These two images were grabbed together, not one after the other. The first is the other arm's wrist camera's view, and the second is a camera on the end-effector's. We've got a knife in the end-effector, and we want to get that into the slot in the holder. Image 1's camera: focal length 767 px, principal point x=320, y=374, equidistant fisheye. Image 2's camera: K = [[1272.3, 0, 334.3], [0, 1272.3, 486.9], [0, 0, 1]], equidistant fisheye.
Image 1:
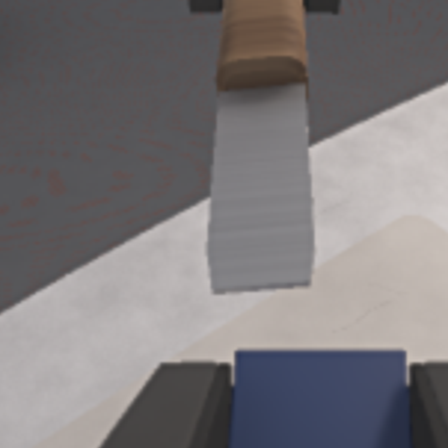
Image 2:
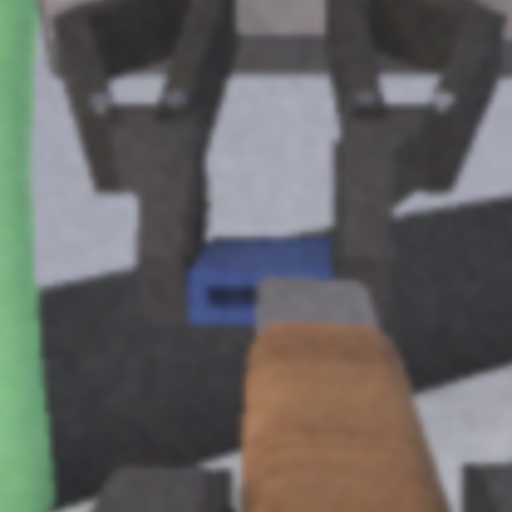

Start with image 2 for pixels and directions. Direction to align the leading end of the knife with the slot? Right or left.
Left

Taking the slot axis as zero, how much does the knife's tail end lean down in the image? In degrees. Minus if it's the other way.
+0.7

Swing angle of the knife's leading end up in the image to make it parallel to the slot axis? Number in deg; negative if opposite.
-0.7

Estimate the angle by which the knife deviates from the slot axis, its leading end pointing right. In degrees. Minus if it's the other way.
-2.7

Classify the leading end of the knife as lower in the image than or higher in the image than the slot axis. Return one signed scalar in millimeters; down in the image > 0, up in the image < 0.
-5.2
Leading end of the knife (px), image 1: x=260, y=288
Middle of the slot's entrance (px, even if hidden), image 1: x=320, y=367
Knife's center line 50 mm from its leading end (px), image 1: x=262, y=104
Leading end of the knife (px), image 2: x=310, y=282
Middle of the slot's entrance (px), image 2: x=260, y=298
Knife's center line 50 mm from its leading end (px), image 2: x=321, y=364
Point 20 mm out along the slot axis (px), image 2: x=253, y=324
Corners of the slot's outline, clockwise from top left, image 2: x=208, y=289, x=312, y=289, x=312, y=307, x=208, y=307
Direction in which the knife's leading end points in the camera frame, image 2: [-0.05, -0.37, 0.93]
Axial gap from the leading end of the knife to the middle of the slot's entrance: 11.3 mm
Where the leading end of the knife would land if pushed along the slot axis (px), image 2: x=312, y=269
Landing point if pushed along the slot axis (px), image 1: x=257, y=346
